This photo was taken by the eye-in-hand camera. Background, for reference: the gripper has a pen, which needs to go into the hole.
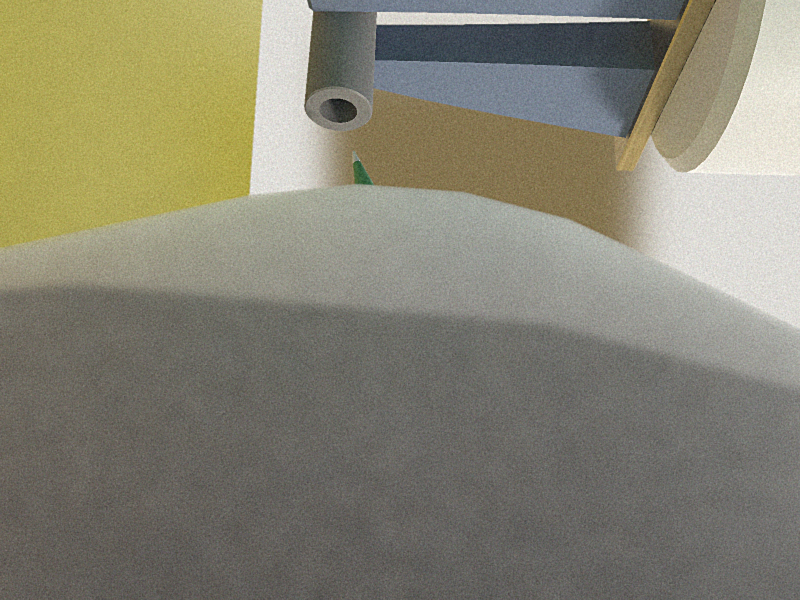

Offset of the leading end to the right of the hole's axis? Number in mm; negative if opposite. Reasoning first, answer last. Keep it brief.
Leading end at [353, 151], hole at [338, 110]
Gap along the axis ≈ 11.1 mm
Pushed straight in, it lands at [355, 115]
Its miss has a component of 17.3 px to the right
Scale that way ≈ 3.89 px/mm
Offset = 17.3 / 3.89 = 4.4 mm
Answer: 4.4

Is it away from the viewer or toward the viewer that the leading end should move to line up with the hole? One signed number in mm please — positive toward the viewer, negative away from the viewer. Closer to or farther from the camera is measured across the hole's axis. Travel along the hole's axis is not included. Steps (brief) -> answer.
Leading end at [353, 151], hole at [338, 110]
Gap along the axis ≈ 11.1 mm
Pushed straight in, it lands at [355, 115]
Its miss has a component of 3.3 px away from the viewer
Scale that way ≈ 2.47 px/mm
Offset = 3.3 / 2.47 = 1.3 mm
Answer: 1.3

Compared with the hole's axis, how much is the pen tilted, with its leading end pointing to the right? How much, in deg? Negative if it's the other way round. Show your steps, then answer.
Leading end at [353, 151]
10 mm back along its center line: [363, 183]
If it were straight, that would be at [351, 185]
The difference has a component of 12.2 px to the right
At about 4.06 px/mm, that's 12.2 / 4.06 = 3.0 mm
Its tail end leans asin(3.0 / 10) = 17° that way, so its leading end points to the left
Answer: -17

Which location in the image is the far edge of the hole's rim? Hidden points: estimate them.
[337, 122]

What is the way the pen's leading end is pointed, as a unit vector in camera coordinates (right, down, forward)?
[-0.29, -0.88, 0.38]

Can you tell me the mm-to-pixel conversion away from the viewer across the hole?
2.5

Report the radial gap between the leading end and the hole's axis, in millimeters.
4.6
